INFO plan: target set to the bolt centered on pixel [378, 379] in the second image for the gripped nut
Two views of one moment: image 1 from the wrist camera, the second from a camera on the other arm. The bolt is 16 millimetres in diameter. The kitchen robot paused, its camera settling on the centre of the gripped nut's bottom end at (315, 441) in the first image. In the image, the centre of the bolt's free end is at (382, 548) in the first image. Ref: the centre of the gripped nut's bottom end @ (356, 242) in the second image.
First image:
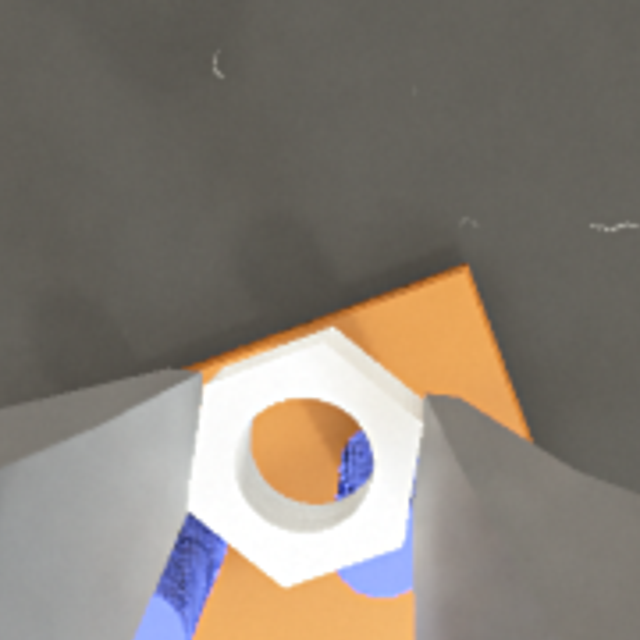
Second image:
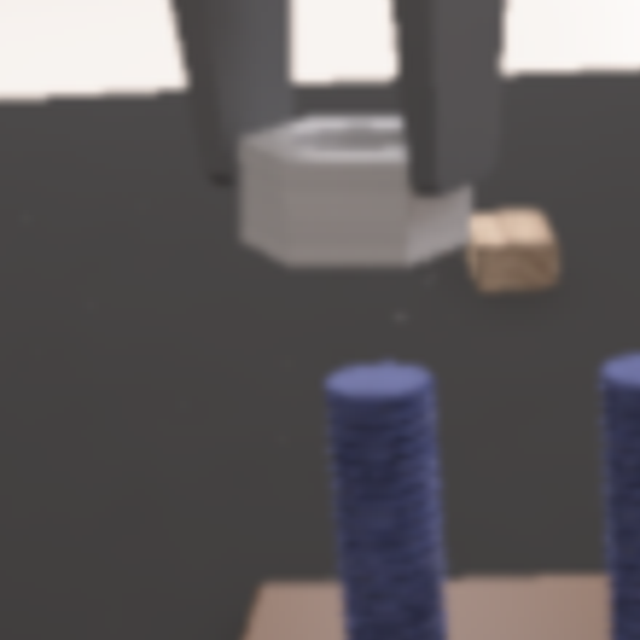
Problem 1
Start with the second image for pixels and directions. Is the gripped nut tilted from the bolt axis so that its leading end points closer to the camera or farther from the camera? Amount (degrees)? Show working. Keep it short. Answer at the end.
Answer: If it were straight, the gripped nut would be seen about 77° from end-on
It's seen about 76° from end-on
Its back end leans 77 - 76 = 1° closer to the camera, so its leading end points farther from the camera
So: 1° farther
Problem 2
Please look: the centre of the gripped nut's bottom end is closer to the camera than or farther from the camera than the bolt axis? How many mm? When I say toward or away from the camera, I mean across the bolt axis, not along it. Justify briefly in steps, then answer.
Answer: The second image: leading end at (356, 242), bolt at (378, 379)
The first image: leading end at (315, 441), bolt at (382, 548)
Let g be the gap along the axis, d the offset away from the second image's camera, and s the offset to the right in the second image
s ≈ -1.9 mm
In the second image it looks 17.8 mm out along the axis: 0.96 g + 0.28 d = 17.8
In the first image it looks -13.3 mm out along the axis: 0.3 g + 0.86 d + 0.42 s = -13.3
Solving: g = 25.4 mm, d = -23.4 mm
So: 23.4 mm closer
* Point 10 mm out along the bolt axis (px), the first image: (382, 569)
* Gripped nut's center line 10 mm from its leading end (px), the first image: (307, 459)
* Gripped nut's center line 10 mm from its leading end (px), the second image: (354, 166)
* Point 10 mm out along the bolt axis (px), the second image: (374, 311)
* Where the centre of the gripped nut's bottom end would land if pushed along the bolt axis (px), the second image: (368, 430)
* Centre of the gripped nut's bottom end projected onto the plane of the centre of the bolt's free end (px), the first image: (324, 401)
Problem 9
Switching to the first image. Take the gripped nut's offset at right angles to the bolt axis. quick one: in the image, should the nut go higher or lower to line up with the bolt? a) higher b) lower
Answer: b
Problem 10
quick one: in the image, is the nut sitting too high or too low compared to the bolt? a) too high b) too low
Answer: a
